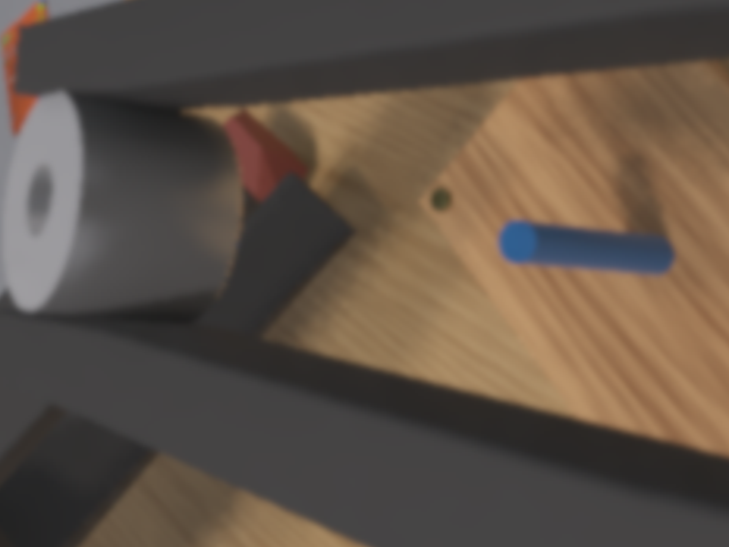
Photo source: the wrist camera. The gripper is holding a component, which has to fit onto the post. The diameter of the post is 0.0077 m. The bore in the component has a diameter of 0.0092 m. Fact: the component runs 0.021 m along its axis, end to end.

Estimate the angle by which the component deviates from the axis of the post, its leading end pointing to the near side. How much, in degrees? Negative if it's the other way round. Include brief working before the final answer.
If it were straight, the component would be seen about 51° from end-on
It's seen about 64° from end-on
Its back end leans 64 - 51 = 13° to the far side, so its leading end points to the near side
Answer: 13
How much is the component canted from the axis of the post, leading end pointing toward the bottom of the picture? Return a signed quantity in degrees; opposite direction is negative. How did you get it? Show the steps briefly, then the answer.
Leading end at (191, 219)
20 mm back along its center line: (44, 200)
If it were straight, that would be at (59, 207)
The difference has a component of 5.8 px toward the top of the picture
At about 8.33 px/mm, that's 5.8 / 8.33 = 0.7 mm
Its back end leans asin(0.7 / 20) = 2° that way, so its leading end points toward the bottom of the picture
Answer: 2
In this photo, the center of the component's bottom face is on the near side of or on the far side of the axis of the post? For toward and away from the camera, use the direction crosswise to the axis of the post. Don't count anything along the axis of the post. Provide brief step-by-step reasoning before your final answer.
Leading end at (191, 219), post at (516, 241)
Gap along the axis ≈ 82.0 mm
Pushed straight on, it lands at (585, 257)
Its miss has a component of 70.1 px to the near side
Scale that way ≈ 5.17 px/mm
Offset = 70.1 / 5.17 = 13.6 mm
Answer: near side
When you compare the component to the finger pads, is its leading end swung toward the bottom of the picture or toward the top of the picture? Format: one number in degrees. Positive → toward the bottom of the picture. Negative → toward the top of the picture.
3
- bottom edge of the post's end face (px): (514, 263)
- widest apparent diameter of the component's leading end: 212 px
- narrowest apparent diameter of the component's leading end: 93 px
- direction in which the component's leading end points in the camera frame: [0.93, 0.13, 0.35]
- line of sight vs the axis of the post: 38°
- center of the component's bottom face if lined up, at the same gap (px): (130, 202)
